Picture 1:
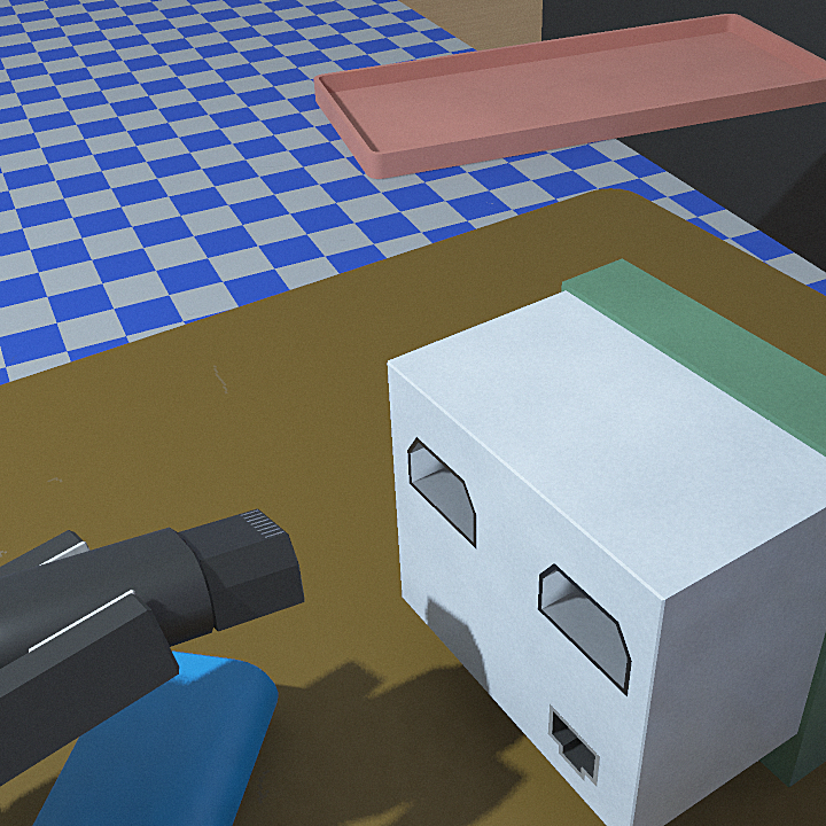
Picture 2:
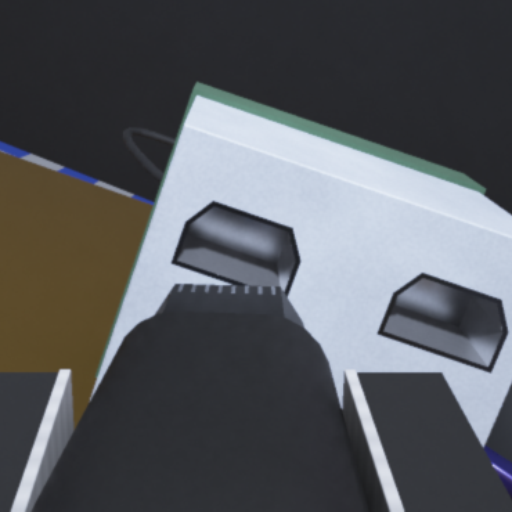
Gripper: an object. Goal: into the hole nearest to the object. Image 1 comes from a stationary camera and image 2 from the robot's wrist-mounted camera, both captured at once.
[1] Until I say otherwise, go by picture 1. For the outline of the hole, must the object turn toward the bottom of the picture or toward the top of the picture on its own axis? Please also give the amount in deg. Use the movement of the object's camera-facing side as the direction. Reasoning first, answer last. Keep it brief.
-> Across its leading end, its midline runs from (273, 520) to (283, 580)
Matched to the hole, that would run from (277, 525) to (279, 575)
So it's rolled about 19° toward the top of the picture
So: 19° down
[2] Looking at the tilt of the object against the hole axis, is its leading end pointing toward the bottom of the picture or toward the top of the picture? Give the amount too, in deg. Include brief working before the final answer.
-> Leading end at (278, 550)
30 mm back along its center line: (115, 602)
If it were straight, that would be at (122, 622)
The difference has a component of 20.8 px toward the top of the picture
At about 5.85 px/mm, that's 20.8 / 5.85 = 3.6 mm
Its back end leans asin(3.6 / 30) = 7° that way, so its leading end points toward the bottom of the picture
So: 7° down
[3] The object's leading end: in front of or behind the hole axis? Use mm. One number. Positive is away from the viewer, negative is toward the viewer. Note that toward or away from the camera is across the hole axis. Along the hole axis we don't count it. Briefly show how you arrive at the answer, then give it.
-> Picture 1: leading end at (278, 550), hole at (440, 487)
Picture 2: leading end at (227, 327), hole at (240, 249)
Let g be the gap along the axis, d the offset away from picture 1's camera, and s the offset downward in picture 1
s ≈ -1.9 mm
In picture 1 it looks 31.8 mm out along the axis: 0.91 g + 0.41 d = 31.8
In picture 2 it looks -2.3 mm across the axis (right is positive): -0.91 d + 0.41 s = -2.3
Solving: g = 34.2 mm, d = 1.7 mm
So: 1.7
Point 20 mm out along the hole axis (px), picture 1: (352, 528)
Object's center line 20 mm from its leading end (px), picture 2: (219, 393)
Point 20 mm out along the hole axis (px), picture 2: (242, 292)
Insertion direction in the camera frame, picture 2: [0.04, -0.12, 0.99]
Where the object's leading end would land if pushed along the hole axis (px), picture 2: (228, 243)
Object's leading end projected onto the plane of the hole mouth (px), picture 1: (433, 479)
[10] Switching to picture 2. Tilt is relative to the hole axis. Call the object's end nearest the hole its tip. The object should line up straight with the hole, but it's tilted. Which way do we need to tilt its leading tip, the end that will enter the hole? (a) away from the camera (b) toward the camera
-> b
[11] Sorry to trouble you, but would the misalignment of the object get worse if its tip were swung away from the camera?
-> Yes
